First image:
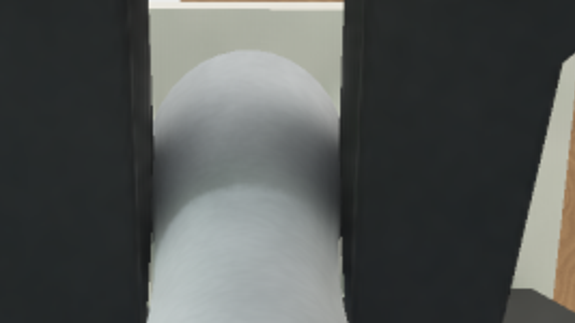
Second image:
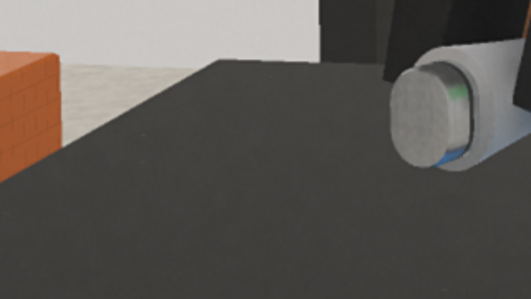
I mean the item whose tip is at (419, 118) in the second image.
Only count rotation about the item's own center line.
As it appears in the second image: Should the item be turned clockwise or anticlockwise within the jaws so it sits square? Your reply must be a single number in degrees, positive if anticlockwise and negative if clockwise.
-4

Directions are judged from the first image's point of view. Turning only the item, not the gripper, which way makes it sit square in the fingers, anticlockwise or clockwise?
Anticlockwise

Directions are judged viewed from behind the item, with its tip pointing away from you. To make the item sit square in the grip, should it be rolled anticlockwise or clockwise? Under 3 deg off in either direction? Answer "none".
Anticlockwise
